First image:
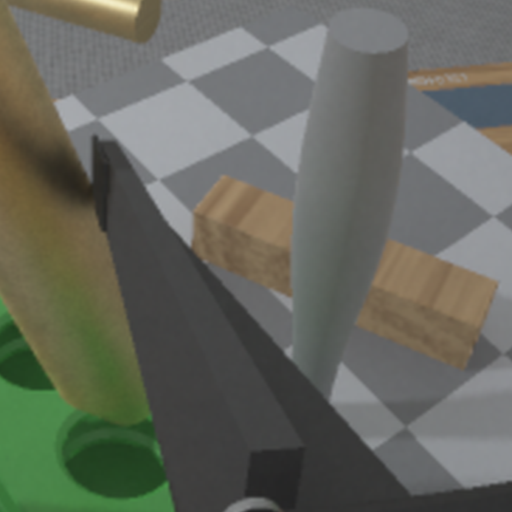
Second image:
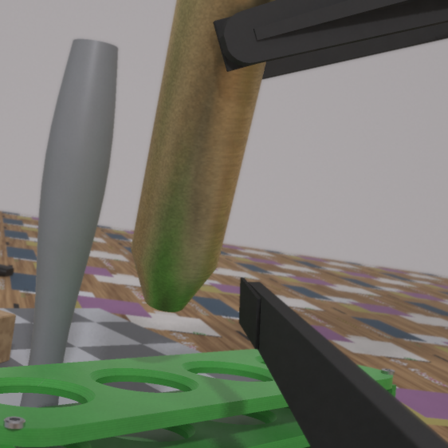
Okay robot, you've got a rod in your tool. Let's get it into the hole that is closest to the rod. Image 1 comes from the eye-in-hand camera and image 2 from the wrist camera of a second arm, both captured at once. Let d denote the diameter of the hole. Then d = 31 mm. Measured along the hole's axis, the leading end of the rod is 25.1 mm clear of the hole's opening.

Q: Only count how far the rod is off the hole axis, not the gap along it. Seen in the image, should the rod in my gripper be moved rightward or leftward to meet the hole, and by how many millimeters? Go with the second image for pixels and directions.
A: Leftward, 4.6 mm

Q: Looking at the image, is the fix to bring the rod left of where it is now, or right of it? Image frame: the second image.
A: The fix is to bring it left.

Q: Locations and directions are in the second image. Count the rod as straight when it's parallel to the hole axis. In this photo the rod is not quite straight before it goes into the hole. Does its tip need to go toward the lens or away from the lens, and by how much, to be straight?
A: Toward the lens, 22°

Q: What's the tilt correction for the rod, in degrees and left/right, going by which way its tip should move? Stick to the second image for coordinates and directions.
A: 6° right

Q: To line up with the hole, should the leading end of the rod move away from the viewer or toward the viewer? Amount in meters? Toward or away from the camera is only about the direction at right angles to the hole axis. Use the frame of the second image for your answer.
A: Toward, 0.0015 m

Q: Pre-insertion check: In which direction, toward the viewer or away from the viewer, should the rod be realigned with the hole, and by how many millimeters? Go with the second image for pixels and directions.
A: Toward the viewer, 1.5 mm
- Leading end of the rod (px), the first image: [131, 403]
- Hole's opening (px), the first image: [120, 447]
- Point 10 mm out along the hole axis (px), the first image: [123, 425]
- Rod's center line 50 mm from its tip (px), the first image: [59, 269]
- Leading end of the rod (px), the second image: [164, 301]
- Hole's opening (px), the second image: [143, 379]
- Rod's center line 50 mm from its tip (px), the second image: [195, 152]
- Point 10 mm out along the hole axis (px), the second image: [146, 348]
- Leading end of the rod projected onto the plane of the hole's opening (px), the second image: [158, 380]
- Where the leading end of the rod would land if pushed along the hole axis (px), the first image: [122, 461]

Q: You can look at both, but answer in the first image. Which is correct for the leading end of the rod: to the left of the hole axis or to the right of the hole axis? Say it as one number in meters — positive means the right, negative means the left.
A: 0.0011
